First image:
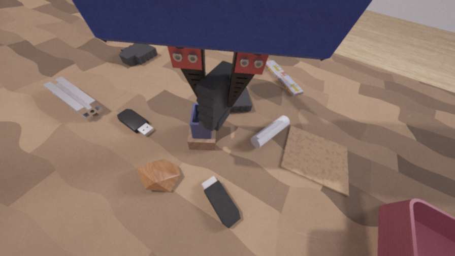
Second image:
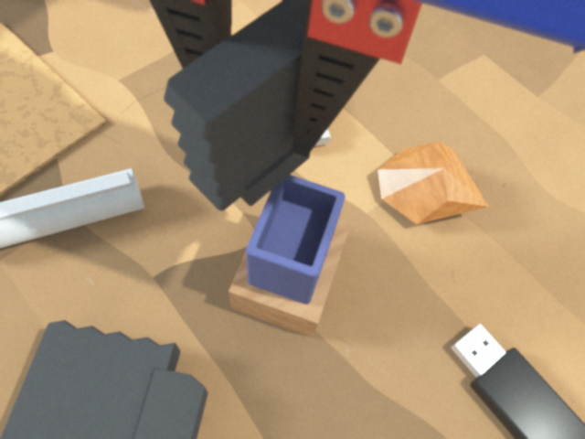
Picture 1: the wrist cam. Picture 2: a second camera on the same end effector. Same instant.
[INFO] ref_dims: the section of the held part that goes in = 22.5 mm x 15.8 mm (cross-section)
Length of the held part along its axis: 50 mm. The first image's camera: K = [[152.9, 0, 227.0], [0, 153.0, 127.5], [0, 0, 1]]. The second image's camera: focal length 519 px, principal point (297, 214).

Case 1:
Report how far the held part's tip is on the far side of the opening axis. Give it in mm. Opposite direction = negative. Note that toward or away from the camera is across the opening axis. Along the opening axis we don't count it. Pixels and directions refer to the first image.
-11.8
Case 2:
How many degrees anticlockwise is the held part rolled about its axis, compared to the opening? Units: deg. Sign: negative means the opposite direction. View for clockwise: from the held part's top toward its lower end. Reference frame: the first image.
-27
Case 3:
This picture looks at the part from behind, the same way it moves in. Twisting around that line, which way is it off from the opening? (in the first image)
Clockwise.
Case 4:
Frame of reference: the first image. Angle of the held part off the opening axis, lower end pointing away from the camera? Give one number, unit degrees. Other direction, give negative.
-4
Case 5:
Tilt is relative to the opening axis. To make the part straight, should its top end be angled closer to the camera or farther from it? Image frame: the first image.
It should be angled closer to the camera.
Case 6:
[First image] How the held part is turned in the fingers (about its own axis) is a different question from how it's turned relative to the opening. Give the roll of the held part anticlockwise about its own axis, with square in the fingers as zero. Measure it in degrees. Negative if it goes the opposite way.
-27
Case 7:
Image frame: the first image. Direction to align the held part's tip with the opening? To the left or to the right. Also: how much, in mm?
13.6 mm left
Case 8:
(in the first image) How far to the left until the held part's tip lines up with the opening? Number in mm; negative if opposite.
+13.6
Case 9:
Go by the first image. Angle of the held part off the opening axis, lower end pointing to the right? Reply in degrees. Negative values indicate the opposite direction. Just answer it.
0
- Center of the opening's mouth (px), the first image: (201, 113)
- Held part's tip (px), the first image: (216, 122)
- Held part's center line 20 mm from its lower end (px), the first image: (217, 106)
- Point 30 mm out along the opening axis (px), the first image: (200, 89)
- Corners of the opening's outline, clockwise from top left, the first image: (194, 104), (210, 105), (209, 123), (192, 122)
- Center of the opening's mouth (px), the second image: (297, 221)
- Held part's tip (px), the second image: (262, 170)
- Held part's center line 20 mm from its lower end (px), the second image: (260, 132)
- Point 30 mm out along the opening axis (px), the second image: (306, 162)
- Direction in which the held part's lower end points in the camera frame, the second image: [-0.05, 0.39, 0.92]
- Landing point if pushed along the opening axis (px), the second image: (262, 173)
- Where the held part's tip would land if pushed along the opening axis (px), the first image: (216, 123)
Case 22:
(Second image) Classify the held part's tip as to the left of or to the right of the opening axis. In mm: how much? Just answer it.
10.9 mm left
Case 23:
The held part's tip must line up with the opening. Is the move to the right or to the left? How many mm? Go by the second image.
10.9 mm right
